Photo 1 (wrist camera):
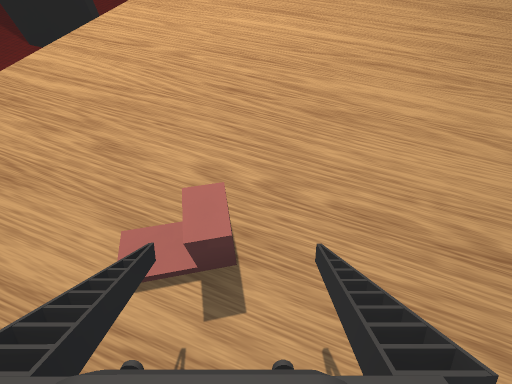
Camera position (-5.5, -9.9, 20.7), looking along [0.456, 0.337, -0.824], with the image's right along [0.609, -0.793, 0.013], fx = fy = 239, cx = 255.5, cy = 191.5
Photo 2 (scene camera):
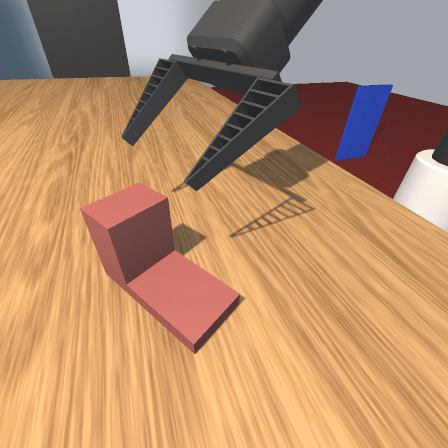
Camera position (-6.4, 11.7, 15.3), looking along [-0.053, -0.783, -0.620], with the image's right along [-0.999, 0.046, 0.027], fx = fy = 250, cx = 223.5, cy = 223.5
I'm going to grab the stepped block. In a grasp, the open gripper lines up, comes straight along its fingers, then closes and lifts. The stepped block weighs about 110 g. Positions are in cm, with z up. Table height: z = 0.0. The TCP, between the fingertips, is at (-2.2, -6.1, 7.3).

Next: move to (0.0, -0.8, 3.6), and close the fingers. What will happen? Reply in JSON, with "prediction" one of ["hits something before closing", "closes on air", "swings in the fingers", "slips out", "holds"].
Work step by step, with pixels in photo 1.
Open fingertips: (150, 209) and (263, 209)
Their height above the table: 3.6 cm
Way in: clear.
The fingers overlap it by 4.7 cm from their tips.
Width at the pads: 3.7 cm
Once gripped, the pads press on it head-on.
Weight: about 110 g
Center of mass: (195, 236)
The pads can hold that.
Answer: {"prediction": "holds"}

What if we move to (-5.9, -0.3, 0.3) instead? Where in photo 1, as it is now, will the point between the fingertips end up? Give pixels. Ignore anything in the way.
(158, 275)

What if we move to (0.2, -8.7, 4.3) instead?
(288, 263)
